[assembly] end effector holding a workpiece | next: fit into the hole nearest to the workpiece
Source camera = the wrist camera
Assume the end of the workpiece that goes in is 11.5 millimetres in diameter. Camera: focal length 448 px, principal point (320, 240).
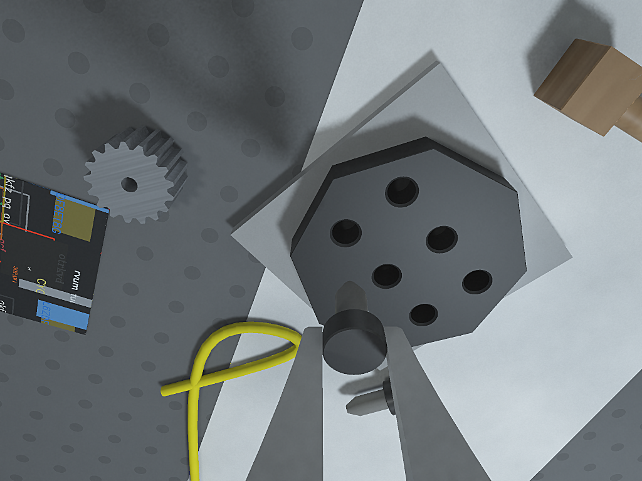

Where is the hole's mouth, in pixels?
(345, 233)
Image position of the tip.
(349, 286)
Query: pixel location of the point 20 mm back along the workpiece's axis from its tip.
(352, 320)
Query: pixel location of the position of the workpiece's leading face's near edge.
(349, 281)
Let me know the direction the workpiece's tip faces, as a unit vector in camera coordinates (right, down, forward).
[0.01, -0.50, 0.87]
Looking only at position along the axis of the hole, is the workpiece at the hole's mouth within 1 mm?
No
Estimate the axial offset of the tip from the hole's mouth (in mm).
34.0
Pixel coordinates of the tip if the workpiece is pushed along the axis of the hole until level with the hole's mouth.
(345, 241)
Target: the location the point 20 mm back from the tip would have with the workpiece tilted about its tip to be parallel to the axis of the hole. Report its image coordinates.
(353, 320)
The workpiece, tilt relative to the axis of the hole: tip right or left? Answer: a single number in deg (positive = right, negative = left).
1
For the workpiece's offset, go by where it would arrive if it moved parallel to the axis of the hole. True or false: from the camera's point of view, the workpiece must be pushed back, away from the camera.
False
